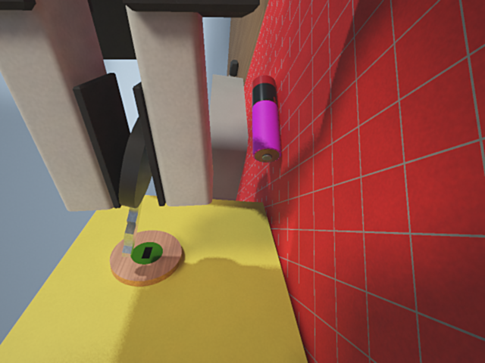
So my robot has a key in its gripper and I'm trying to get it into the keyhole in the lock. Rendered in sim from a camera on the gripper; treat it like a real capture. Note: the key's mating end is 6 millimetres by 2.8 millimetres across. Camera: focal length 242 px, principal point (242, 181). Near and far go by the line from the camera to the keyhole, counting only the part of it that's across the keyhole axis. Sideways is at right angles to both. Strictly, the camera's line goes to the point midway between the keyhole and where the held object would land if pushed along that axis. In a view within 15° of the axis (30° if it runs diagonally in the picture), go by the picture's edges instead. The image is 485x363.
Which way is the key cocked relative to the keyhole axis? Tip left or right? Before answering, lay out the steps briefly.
Tip at (127, 255)
30 mm back along its center line: (139, 183)
If it were straight, that would be at (117, 182)
The difference has a component of 21.8 px right
At about 3.69 px/mm, that's 21.8 / 3.69 = 5.9 mm
Its tail end leans asin(5.9 / 30) = 11° that way, so its tip points left
Answer: left
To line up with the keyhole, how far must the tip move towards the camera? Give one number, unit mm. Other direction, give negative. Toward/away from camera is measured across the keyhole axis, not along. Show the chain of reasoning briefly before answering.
Tip at (127, 255), keyhole at (147, 252)
Gap along the axis ≈ 6.8 mm
Pushed straight in, it lands at (128, 268)
Its miss has a component of 11.8 px closer to the camera
Scale that way ≈ 1.95 px/mm
Offset = 11.8 / 1.95 = 6.1 mm
Answer: -6.1
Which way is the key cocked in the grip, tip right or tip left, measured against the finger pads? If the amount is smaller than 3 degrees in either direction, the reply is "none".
left
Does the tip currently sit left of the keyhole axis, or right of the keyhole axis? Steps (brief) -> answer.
Tip at (127, 255), keyhole at (147, 252)
Gap along the axis ≈ 6.8 mm
Pushed straight in, it lands at (128, 268)
Its miss has a component of 20.1 px left
Scale that way ≈ 2.88 px/mm
Offset = 20.1 / 2.88 = 7.0 mm
Answer: left
